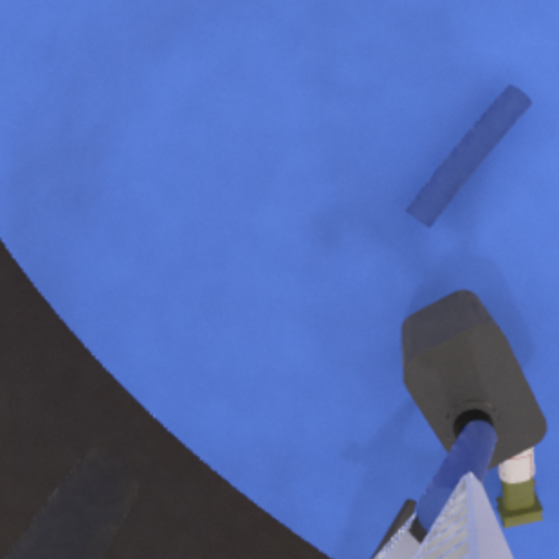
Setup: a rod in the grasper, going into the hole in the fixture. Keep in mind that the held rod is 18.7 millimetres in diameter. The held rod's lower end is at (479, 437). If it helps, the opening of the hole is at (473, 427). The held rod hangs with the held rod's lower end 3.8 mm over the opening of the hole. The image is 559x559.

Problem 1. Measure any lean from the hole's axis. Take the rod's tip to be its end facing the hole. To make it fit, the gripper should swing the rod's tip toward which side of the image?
Left
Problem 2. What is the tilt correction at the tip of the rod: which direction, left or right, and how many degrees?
Left, 11.6°
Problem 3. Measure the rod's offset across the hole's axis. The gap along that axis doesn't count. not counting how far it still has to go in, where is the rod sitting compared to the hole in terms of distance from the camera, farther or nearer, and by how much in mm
farther, 5 mm
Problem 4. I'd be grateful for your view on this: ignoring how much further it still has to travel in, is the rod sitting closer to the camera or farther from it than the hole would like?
farther
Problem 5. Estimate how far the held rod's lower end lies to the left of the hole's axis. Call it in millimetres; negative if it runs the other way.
-1
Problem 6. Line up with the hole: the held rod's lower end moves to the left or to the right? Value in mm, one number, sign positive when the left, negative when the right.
1
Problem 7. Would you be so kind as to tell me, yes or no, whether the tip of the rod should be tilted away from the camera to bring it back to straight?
No
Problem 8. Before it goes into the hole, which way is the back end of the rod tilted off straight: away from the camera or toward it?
The back end is tilted 19.8° toward the camera.
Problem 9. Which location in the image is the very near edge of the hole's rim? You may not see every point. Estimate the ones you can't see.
(467, 409)
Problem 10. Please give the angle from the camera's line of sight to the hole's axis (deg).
30.5 degrees
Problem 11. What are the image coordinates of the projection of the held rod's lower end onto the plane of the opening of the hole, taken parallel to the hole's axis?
(477, 434)
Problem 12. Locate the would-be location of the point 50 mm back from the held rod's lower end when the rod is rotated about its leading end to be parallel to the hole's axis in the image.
(499, 494)
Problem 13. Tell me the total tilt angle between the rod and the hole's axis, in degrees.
22.9 degrees
